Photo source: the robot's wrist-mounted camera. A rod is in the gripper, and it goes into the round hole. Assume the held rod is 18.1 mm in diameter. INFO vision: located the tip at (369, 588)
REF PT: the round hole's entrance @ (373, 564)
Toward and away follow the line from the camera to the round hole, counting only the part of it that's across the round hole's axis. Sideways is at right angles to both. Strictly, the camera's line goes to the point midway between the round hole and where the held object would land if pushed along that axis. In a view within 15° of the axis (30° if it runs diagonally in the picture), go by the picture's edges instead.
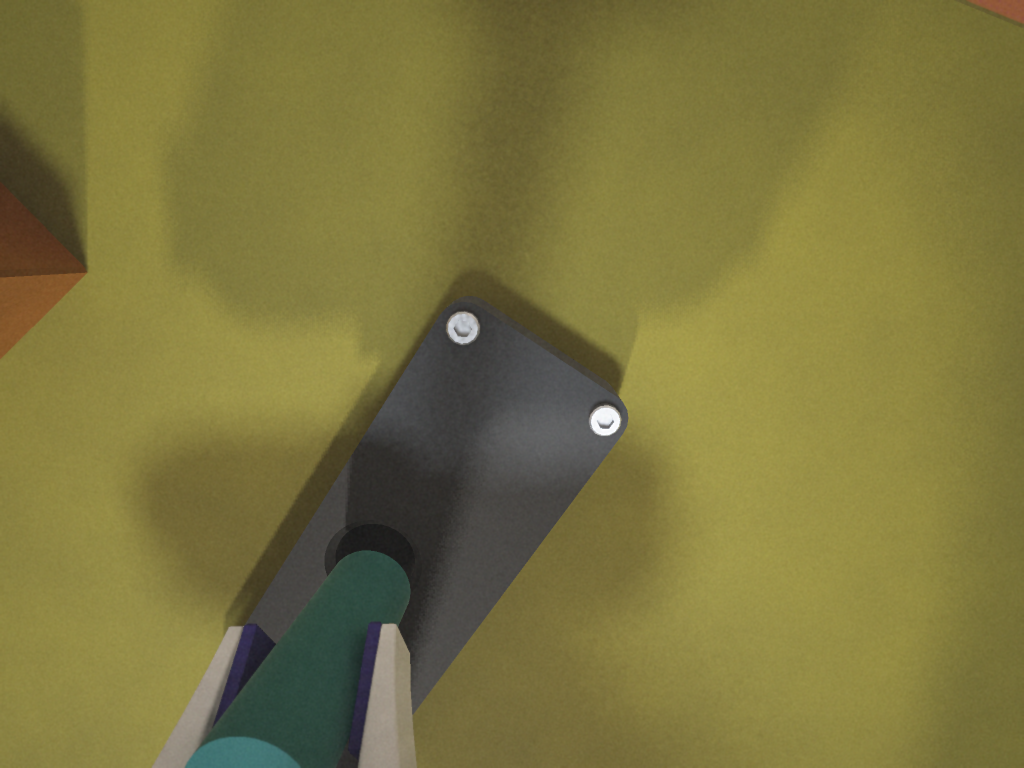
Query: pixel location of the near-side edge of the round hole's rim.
(387, 531)

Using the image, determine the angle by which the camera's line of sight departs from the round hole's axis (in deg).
34°

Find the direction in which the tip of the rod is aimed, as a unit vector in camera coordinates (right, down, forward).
[0.07, -0.18, 0.98]

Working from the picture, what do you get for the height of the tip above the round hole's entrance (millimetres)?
7.4 mm

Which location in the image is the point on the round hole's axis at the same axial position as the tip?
(364, 583)

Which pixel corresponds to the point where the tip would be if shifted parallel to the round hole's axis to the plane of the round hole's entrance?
(377, 569)

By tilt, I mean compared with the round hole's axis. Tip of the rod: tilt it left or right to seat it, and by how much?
Left by 5°

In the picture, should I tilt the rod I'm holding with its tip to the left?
Yes

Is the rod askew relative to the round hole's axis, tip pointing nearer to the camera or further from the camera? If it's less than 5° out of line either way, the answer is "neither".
neither

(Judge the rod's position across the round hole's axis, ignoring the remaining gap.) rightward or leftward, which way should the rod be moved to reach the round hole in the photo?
leftward
